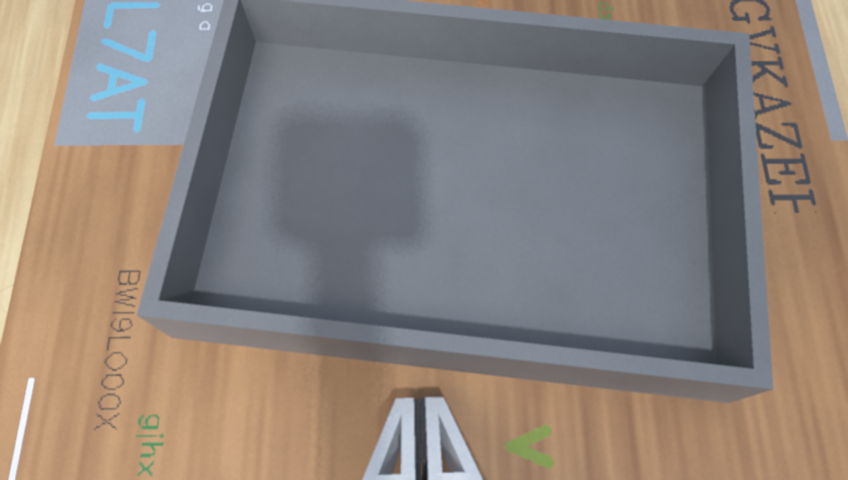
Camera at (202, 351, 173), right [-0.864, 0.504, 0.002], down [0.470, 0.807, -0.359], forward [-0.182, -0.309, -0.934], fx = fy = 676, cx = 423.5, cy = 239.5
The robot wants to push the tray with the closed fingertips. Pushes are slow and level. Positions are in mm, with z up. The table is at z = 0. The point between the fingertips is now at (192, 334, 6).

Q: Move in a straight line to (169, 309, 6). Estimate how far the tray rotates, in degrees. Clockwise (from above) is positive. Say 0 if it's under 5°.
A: 0

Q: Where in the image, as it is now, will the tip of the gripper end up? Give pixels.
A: (449, 279)

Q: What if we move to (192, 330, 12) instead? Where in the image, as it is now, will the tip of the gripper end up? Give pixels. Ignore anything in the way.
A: (412, 393)
